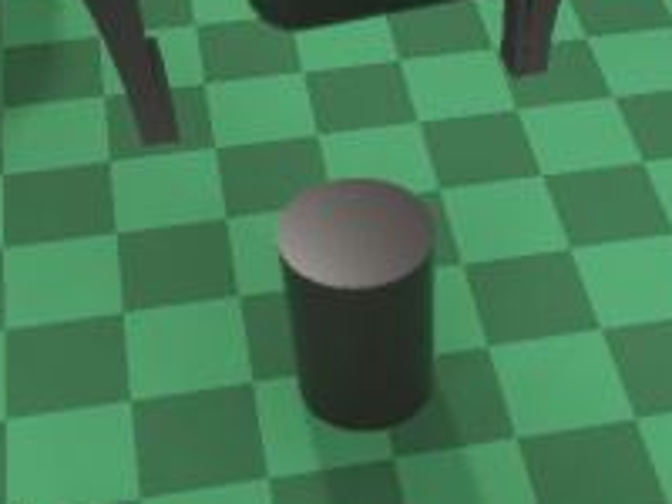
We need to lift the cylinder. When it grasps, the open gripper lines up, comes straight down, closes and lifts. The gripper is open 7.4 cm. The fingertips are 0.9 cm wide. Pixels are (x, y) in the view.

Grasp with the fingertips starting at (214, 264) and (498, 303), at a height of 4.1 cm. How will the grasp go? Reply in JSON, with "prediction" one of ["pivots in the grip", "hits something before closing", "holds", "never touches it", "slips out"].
{"prediction": "holds"}
